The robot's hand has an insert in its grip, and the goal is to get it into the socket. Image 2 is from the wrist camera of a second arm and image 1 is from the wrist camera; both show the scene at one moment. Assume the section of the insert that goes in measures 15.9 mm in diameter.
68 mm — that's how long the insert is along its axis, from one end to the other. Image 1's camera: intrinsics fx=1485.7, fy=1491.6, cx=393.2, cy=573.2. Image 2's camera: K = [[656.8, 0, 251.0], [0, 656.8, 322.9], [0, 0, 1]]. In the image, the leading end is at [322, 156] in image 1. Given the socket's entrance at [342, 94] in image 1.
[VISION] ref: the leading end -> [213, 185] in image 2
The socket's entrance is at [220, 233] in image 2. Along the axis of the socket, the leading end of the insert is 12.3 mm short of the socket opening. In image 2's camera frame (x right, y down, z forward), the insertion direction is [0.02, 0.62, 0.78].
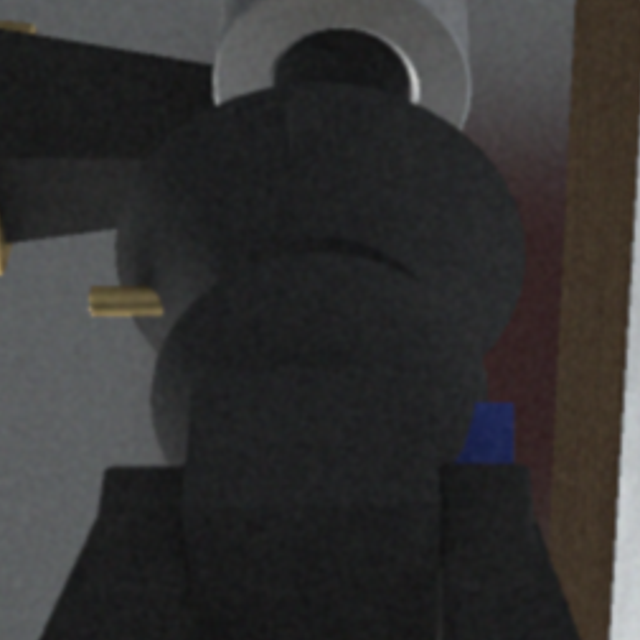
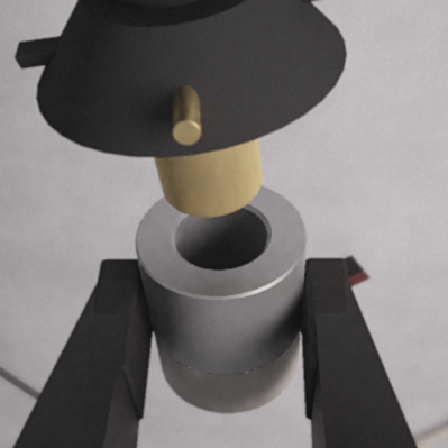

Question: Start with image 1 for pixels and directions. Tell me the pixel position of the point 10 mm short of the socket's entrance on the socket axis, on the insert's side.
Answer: [340, 148]
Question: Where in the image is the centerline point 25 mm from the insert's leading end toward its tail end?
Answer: [321, 296]
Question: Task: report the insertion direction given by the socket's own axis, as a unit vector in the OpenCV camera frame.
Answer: [0.00, -0.80, 0.60]
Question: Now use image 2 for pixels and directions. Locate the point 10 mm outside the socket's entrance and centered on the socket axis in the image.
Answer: [217, 188]
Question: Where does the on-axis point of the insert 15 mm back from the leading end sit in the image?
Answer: [197, 100]
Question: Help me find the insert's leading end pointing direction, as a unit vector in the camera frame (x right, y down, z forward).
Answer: [0.11, 0.63, 0.77]
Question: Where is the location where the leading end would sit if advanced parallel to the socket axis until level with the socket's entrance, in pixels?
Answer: [217, 241]
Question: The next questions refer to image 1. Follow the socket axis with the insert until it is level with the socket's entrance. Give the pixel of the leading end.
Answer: [325, 89]
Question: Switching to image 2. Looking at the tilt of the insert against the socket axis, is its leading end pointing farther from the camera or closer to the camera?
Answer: Closer
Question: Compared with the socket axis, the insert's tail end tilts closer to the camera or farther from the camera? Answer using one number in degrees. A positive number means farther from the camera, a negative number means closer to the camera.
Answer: 2
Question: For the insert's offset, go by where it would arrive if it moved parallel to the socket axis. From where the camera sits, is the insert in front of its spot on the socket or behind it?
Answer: in front
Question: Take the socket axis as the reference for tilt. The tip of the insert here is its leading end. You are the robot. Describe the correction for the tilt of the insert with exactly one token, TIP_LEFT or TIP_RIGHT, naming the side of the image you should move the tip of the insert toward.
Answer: TIP_LEFT
